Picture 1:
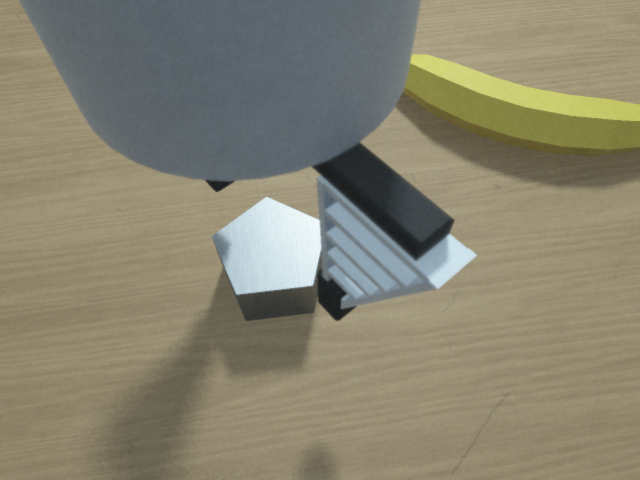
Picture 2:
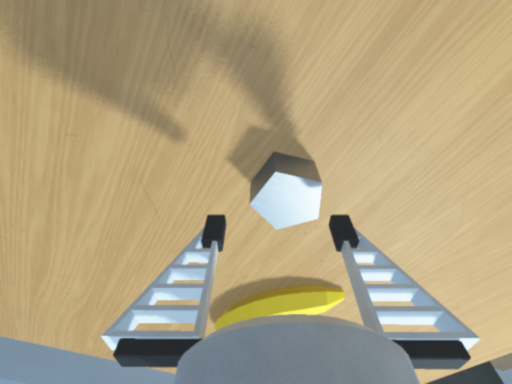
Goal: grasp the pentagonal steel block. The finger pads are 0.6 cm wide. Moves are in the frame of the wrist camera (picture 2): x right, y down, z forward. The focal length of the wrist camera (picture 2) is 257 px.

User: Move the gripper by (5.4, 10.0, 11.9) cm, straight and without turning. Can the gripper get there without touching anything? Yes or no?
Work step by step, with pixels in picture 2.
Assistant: Path of the gripper's tip: (277, 220) to (321, 305)
Height above the table: 4.3 cm to 0.7 cm
After 13.1 cm, a finger hits the banana at (283, 298).
Answer: No

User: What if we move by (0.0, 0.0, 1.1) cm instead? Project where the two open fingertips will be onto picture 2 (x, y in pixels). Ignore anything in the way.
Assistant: (228, 218) and (323, 218)

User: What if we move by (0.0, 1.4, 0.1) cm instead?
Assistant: (226, 245) and (328, 246)

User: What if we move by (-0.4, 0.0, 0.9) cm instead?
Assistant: (221, 218) and (318, 218)

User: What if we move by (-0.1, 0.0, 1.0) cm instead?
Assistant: (225, 218) and (321, 218)

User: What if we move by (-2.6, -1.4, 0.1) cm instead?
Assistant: (179, 194) and (282, 194)

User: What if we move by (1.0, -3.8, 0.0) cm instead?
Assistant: (244, 151) and (348, 151)

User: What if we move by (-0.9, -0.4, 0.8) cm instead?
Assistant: (212, 212) and (310, 212)
